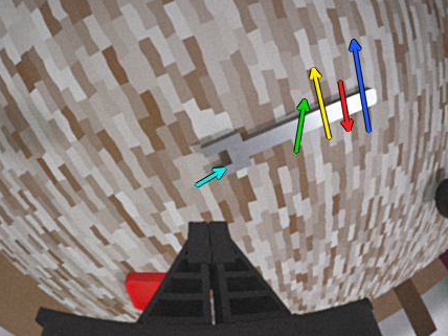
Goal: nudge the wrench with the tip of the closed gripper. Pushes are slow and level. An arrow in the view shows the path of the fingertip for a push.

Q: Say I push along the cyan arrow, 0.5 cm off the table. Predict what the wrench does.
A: It slides along with almost no turn.

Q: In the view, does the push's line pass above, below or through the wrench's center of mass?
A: Through it

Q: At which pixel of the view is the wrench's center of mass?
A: (292, 127)

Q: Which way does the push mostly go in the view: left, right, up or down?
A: right
